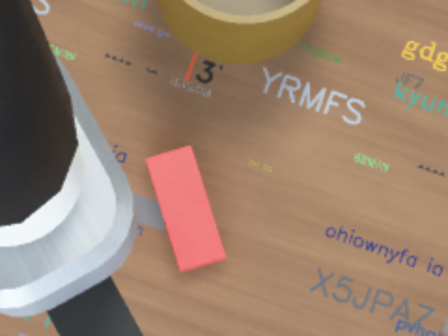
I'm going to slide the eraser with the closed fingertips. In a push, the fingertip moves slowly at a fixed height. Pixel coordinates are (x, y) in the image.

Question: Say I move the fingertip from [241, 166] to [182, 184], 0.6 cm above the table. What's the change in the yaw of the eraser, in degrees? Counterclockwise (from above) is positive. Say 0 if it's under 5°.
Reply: 20

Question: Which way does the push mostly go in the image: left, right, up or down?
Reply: left
